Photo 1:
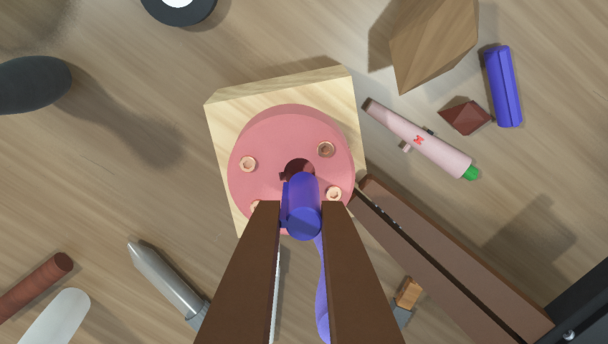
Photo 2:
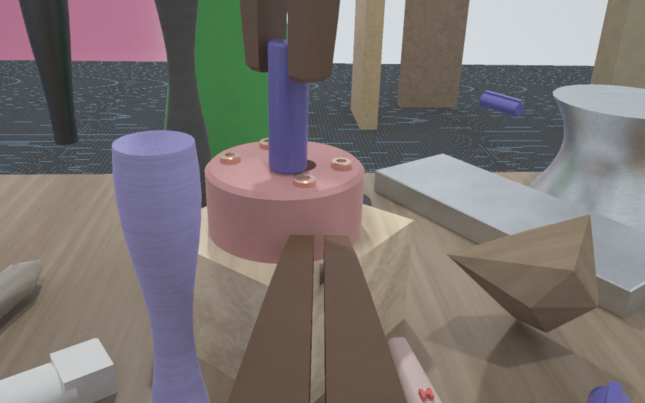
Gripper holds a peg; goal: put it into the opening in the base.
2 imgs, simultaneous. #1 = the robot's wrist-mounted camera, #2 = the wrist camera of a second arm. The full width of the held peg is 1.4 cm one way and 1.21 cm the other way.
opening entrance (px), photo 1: (299, 172)
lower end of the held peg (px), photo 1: (303, 185)
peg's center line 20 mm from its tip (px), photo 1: (303, 203)
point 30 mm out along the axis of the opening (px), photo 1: (300, 201)
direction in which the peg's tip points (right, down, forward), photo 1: [0.00, -0.30, 0.95]
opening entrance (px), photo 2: (297, 164)
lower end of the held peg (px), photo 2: (287, 168)
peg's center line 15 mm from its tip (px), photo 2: (288, 122)
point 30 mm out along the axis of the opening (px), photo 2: (297, 71)
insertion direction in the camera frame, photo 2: [-0.02, 0.91, 0.41]
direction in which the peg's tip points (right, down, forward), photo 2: [-0.03, 0.92, 0.39]
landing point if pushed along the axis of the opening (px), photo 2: (287, 169)
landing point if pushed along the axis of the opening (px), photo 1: (303, 185)
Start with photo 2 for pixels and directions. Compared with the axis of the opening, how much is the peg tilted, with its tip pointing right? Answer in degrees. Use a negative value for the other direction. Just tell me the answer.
0
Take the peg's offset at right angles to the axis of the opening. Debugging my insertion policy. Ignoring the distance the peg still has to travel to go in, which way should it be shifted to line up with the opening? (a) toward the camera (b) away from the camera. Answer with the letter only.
b
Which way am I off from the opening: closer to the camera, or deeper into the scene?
Closer to the camera.
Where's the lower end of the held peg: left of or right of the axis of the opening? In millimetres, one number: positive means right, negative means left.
-3.0
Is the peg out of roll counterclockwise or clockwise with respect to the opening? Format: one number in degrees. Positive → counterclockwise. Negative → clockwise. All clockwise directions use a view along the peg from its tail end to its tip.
-12
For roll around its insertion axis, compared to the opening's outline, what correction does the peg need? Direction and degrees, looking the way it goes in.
Counterclockwise 12°
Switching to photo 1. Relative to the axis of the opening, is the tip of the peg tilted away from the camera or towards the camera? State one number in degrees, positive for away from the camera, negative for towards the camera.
+1
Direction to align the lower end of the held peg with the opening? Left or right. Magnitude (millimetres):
1.4 mm left
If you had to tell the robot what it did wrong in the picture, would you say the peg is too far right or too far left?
I'd say it's too far right.
